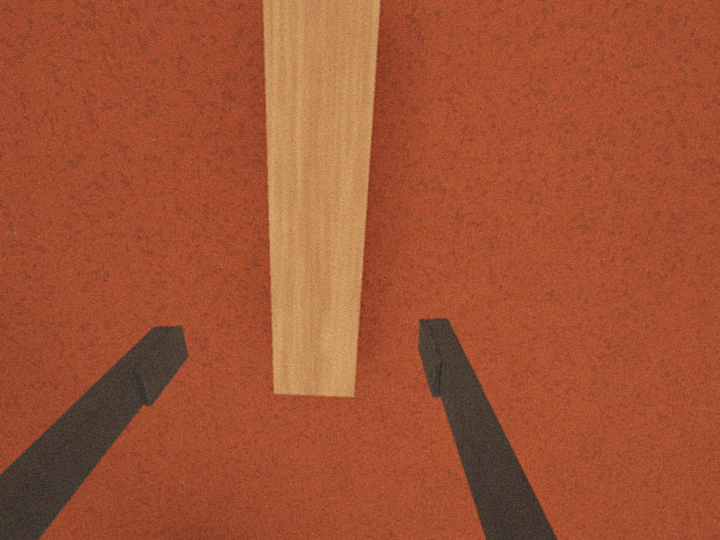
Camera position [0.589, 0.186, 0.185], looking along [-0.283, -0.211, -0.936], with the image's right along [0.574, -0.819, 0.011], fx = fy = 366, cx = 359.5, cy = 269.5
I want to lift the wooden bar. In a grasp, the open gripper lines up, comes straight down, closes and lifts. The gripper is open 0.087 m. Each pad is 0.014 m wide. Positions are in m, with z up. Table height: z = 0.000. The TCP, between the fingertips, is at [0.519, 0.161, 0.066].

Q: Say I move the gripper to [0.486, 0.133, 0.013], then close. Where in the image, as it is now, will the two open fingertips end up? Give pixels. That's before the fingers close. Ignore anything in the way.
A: [248, 357] and [406, 352]

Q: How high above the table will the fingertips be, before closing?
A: 0.013 m

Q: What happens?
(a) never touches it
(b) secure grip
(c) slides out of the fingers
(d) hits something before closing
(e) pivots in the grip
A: b

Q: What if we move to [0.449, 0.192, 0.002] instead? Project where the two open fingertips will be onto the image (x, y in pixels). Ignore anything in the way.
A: [131, 340] and [283, 336]

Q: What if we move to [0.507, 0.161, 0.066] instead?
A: [173, 361] and [400, 355]
